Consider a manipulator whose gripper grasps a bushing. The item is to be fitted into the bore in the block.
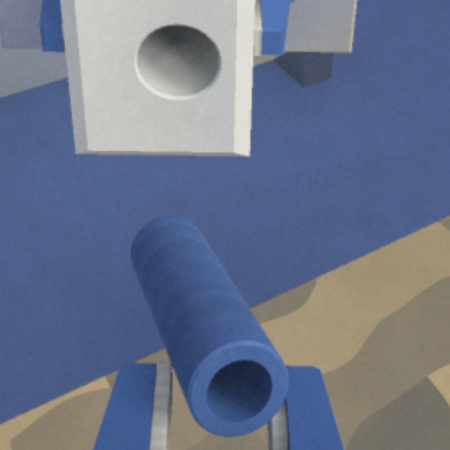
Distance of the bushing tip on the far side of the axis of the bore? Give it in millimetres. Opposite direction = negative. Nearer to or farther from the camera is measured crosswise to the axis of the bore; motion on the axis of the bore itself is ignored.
9.5
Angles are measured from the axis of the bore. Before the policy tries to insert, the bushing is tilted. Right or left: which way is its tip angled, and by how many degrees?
Left, 14 degrees
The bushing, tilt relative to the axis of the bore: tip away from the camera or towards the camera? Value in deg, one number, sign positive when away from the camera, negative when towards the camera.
21
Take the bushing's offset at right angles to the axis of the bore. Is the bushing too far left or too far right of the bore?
right
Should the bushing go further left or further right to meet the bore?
left
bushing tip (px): x=167, y=251
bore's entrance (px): x=177, y=63
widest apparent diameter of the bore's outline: 83 px
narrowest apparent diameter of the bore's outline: 71 px
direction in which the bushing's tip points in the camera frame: [-0.26, -0.20, 0.94]
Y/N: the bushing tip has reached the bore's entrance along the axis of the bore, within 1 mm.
no
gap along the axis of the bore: 22.1 mm
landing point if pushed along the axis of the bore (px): x=179, y=129
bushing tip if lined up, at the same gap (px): x=165, y=177
